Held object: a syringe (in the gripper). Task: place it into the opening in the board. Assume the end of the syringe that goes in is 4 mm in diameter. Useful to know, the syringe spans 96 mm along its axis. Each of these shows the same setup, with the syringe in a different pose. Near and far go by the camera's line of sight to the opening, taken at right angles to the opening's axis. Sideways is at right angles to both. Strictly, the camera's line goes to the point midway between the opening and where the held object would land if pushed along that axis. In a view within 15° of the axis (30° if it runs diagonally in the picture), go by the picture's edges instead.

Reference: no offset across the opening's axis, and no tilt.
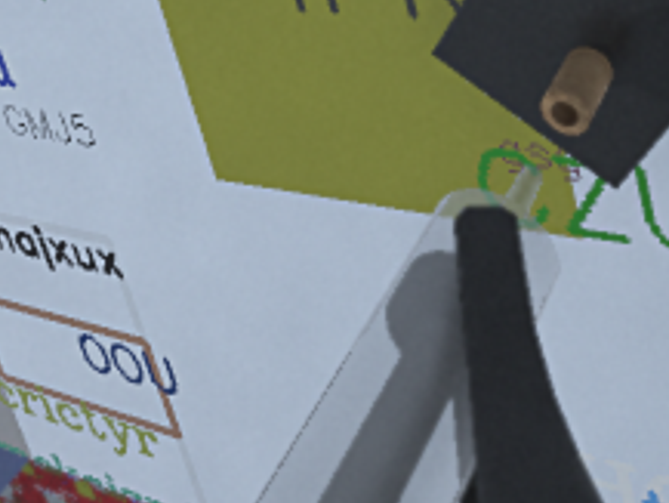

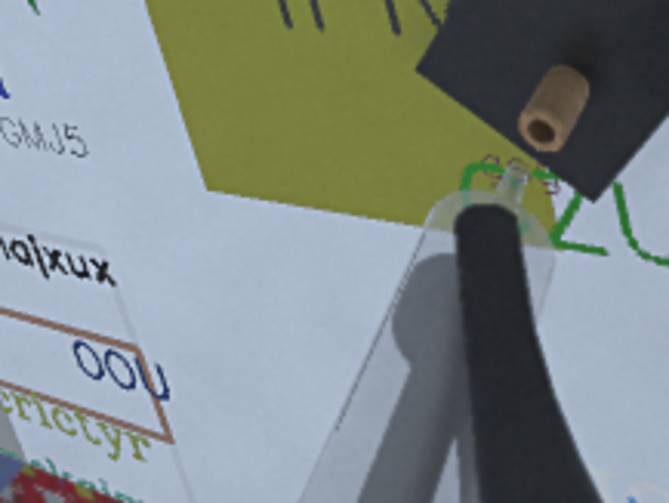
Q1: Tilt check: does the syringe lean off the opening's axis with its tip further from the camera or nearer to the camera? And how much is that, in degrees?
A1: Further, 4°
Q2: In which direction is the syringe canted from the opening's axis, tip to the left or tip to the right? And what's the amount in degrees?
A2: Left, 6°
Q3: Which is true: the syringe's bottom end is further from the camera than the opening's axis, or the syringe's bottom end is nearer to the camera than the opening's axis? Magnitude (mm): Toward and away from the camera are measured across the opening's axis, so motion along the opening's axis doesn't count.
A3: Nearer, 5 mm

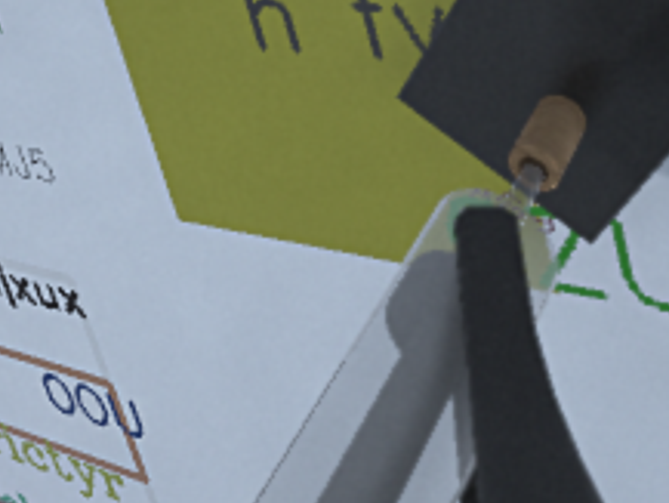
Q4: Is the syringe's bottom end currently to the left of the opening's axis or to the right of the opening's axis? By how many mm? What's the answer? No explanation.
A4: 0 mm
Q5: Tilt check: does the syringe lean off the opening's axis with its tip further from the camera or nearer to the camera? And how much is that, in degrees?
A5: 0°
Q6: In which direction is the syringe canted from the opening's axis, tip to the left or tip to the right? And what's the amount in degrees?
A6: 0°

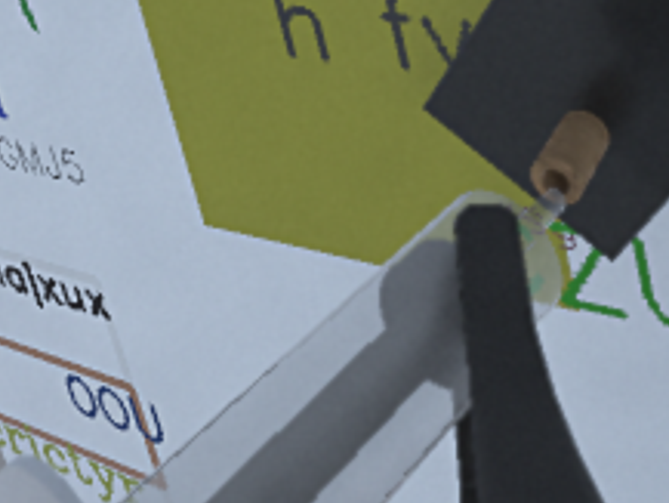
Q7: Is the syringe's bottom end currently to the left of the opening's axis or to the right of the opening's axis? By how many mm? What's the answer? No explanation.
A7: Right, 1 mm
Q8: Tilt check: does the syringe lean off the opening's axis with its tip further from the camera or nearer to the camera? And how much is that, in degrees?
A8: Further, 2°
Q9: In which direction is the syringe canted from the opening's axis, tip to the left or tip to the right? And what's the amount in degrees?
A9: Right, 9°
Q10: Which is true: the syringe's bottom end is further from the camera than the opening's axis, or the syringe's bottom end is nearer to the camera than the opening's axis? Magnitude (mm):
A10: Nearer, 1 mm

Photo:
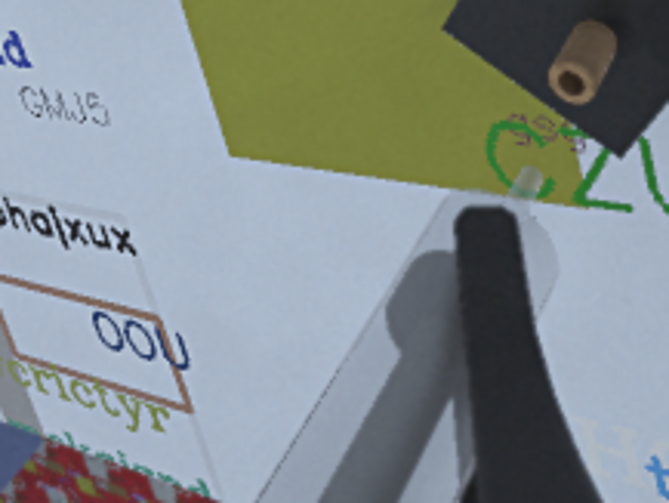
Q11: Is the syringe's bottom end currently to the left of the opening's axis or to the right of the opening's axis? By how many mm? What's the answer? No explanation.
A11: Right, 1 mm
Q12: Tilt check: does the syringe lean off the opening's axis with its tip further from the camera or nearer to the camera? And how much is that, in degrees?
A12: 0°
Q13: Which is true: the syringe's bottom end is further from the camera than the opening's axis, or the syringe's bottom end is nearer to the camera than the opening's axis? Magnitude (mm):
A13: 0 mm

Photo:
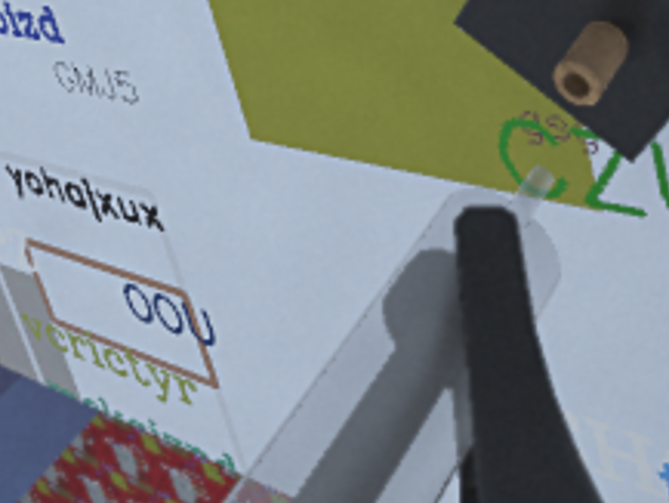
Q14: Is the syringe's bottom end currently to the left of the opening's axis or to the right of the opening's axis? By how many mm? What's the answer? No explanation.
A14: Right, 3 mm
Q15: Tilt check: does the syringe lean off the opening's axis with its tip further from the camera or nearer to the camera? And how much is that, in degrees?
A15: 0°
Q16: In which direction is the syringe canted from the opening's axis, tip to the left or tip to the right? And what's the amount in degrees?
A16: 0°
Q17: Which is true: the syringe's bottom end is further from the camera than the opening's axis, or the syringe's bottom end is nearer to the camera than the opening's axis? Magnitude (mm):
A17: Further, 1 mm

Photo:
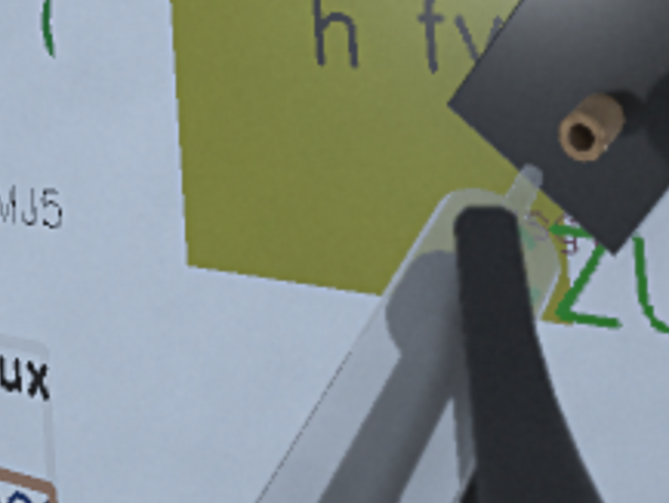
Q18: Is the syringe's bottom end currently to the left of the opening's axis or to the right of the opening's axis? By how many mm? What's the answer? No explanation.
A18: 0 mm
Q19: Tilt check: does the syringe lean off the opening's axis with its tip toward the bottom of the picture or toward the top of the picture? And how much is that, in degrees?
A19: Up, 20°
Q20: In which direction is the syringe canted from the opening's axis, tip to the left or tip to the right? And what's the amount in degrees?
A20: Right, 3°
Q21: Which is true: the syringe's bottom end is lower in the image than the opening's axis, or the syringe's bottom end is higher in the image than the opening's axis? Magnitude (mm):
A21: Higher, 2 mm

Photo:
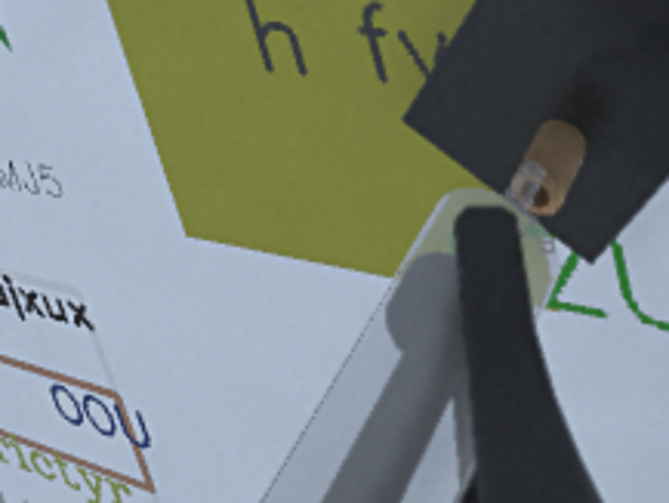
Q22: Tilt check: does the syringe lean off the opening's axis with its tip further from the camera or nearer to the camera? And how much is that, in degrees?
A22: Nearer, 2°
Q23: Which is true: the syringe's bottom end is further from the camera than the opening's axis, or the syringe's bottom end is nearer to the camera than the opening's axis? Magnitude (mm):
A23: Nearer, 7 mm
